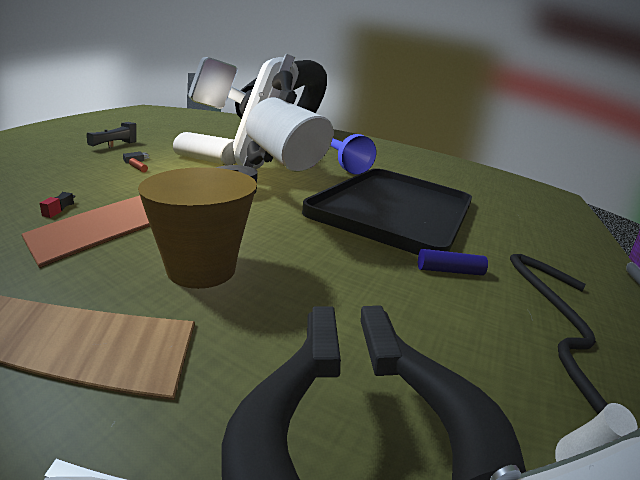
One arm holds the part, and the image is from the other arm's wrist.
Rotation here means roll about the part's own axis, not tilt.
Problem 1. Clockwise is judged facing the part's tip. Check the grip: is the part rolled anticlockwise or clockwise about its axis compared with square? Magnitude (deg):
21.9 degrees clockwise
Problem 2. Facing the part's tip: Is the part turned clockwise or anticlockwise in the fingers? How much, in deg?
21.9 degrees clockwise
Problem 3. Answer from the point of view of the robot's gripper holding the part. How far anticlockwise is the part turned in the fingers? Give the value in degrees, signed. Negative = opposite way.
21.9
